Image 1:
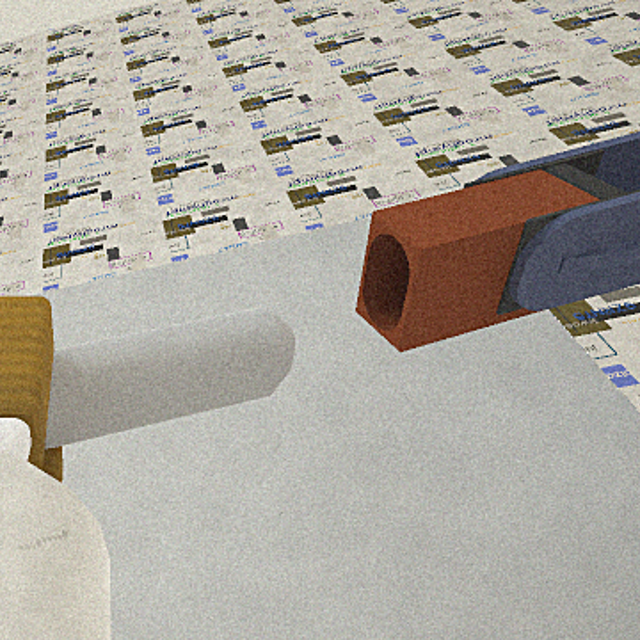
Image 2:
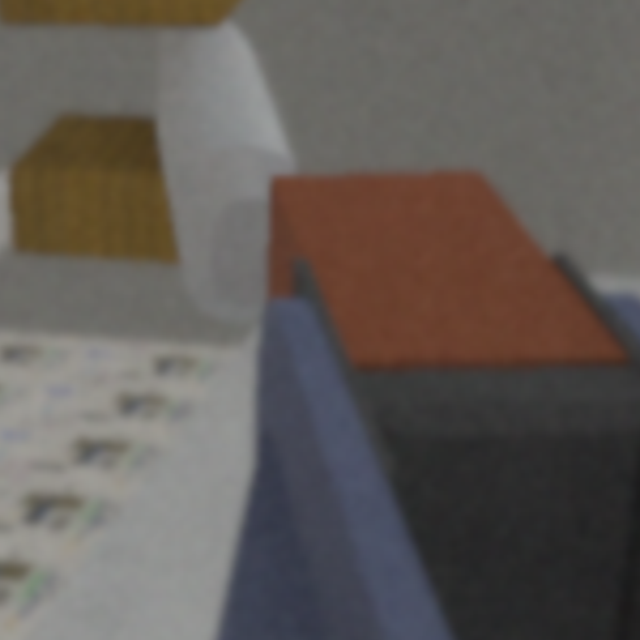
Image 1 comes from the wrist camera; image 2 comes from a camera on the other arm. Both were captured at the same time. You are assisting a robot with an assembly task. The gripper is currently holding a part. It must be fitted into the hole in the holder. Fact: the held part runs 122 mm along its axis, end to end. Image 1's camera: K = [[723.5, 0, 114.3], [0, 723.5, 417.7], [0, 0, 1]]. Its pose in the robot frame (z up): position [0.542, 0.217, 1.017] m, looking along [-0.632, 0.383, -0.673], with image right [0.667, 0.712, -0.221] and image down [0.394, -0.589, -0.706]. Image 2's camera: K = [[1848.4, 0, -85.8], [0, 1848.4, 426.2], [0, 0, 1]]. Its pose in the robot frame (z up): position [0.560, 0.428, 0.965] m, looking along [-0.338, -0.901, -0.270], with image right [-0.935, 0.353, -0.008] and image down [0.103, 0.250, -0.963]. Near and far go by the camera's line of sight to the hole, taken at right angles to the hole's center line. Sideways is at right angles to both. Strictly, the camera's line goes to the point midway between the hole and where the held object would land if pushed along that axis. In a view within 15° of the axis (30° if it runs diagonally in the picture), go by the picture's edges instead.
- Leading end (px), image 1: [284, 348]
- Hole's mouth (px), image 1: [384, 283]
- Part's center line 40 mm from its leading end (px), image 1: [58, 398]
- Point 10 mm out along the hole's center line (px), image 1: [335, 296]
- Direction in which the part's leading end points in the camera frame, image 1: [0.95, -0.22, 0.23]
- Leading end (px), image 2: [247, 253]
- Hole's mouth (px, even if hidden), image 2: [365, 312]
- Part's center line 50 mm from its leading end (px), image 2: [199, 78]
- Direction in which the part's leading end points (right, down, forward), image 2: [-0.06, 0.47, -0.88]
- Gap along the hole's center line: 23.1 mm
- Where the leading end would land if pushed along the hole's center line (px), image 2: [280, 352]
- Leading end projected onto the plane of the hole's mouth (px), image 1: [402, 314]
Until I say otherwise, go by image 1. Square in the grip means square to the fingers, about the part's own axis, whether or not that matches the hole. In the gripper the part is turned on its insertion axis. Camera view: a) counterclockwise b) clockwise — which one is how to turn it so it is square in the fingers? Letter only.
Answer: b
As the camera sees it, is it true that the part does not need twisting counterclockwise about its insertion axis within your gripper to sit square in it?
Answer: Yes
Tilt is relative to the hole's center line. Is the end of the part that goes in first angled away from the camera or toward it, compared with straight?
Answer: away
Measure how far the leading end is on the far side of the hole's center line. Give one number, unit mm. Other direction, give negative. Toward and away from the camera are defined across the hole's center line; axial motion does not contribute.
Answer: -2.7
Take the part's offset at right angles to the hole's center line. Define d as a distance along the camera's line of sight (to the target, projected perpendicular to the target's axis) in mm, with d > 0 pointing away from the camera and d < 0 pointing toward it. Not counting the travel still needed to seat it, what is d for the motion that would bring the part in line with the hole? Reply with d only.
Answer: 2.7
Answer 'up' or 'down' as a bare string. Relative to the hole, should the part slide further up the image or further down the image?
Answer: up
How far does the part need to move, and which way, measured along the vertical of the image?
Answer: 6.2 mm toward the top
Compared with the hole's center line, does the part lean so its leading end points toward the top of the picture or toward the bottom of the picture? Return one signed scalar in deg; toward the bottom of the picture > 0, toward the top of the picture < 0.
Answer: 3
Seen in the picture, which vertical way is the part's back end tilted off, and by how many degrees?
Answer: Up, 3°
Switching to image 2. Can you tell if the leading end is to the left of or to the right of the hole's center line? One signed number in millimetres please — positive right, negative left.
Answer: -6.8
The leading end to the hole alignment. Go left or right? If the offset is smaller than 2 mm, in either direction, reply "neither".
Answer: Right
